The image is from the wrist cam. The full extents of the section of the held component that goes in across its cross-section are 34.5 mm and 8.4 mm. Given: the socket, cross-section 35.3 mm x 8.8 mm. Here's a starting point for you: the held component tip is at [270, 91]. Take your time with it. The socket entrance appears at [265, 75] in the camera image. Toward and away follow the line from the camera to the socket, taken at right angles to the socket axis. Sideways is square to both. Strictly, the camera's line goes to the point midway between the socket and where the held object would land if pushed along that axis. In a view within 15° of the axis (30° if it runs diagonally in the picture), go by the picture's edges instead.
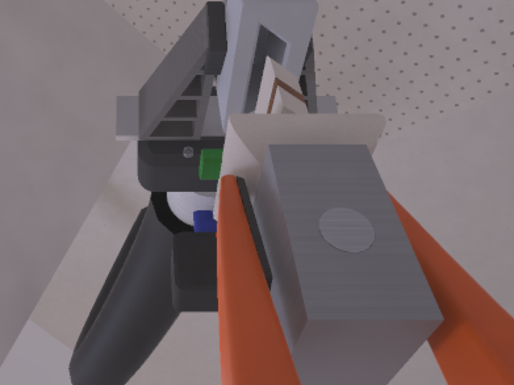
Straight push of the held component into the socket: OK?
Yes. It's lined up and straight, so push it straight in.
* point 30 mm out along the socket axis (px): [284, 146]
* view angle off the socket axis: 40°
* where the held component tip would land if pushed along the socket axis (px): [265, 75]
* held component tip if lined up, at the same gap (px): [270, 91]
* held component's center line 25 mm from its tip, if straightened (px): [286, 152]
